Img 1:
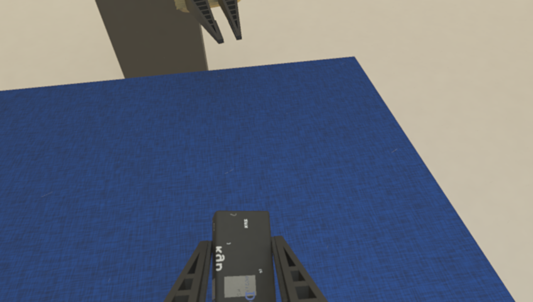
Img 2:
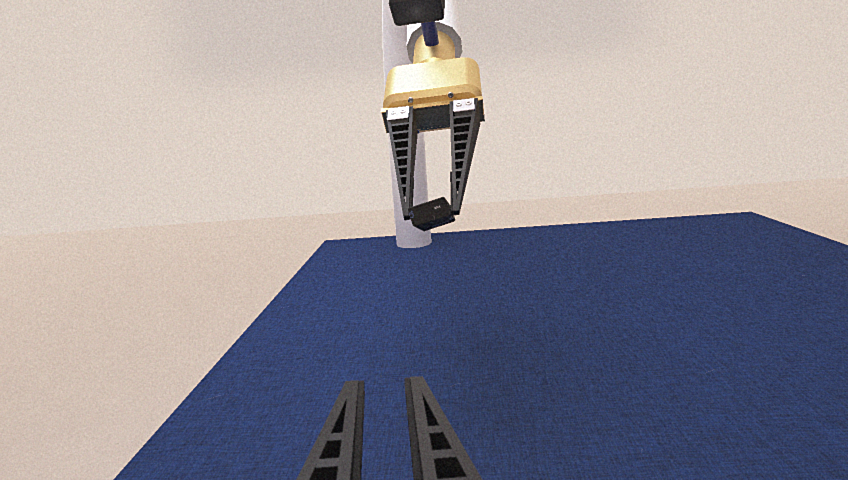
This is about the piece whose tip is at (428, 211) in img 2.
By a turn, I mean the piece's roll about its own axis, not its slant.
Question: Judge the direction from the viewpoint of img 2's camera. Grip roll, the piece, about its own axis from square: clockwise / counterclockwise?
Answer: Counterclockwise
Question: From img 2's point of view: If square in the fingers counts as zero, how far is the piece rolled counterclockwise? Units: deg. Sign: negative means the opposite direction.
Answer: 12
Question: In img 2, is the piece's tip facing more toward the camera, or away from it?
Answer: Toward
